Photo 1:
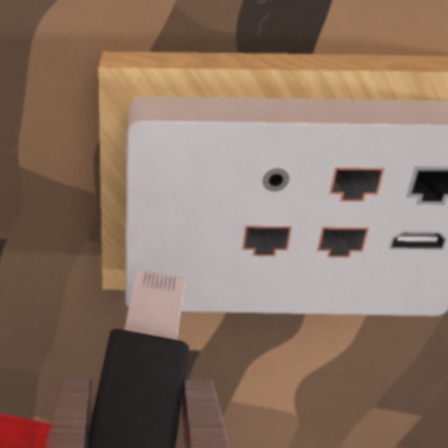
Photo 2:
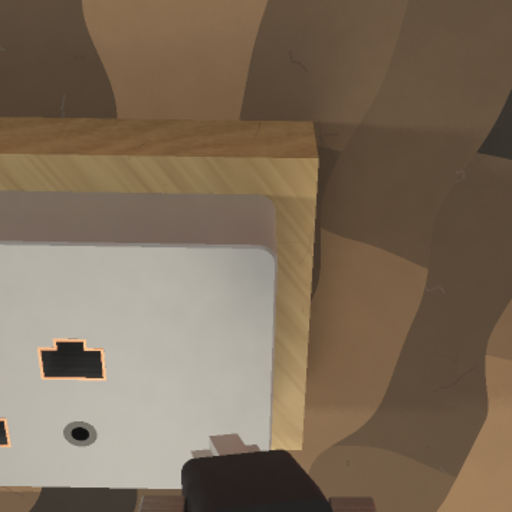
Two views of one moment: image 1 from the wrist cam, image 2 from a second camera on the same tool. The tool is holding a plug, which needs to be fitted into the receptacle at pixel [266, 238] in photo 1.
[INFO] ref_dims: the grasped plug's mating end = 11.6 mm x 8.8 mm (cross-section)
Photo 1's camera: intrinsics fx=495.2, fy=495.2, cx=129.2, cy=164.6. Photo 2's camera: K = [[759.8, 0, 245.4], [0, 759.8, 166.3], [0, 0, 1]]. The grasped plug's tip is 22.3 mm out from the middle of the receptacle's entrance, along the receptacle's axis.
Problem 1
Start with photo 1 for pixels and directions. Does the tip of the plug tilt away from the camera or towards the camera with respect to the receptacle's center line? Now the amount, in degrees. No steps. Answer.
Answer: 29 deg towards
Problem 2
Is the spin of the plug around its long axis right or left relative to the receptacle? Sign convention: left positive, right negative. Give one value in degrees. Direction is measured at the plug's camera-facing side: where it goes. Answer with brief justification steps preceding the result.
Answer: Across its tip, its midline runs from (137, 274) to (184, 282)
Matched to the receptacle, that would run from (137, 273) to (184, 282)
So it's rolled about 1° left
So: 1
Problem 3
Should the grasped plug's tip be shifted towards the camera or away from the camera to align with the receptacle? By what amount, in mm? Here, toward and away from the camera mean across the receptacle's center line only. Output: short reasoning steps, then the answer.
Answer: Photo 1: tip at (160, 278), receptacle at (266, 238)
Photo 2: tip at (224, 466), receptacle at (72, 364)
Let g be the gap along the axis, d the offset away from photo 1's camera, and s the offset to the right in photo 1
s ≈ -29.2 mm
In photo 1 it looks 0.5 mm out along the axis: 0.6 g + 0.79 d + 0.13 s = 0.5
In photo 2 it looks 9.7 mm out along the axis: 0.67 g - 0.6 d + 0.42 s = 9.7
Solving: g = 22.4 mm, d = -11.6 mm
So: 11.6 mm away
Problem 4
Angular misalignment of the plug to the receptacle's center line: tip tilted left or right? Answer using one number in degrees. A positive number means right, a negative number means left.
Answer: 19
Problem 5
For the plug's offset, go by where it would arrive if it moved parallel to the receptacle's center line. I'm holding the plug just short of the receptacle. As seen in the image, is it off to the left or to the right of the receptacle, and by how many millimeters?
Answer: To the left, 29.2 mm
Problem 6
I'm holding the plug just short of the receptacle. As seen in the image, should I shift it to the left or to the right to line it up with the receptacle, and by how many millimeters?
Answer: To the right, 29.2 mm
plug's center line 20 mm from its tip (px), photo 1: (146, 363)
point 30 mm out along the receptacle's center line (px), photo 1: (297, 312)
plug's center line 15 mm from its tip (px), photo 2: (238, 494)
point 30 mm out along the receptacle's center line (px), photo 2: (32, 487)
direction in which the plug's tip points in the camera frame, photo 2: [-0.17, 0.10, 0.98]
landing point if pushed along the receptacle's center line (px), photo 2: (228, 378)
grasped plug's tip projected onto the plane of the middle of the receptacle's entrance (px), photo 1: (157, 227)
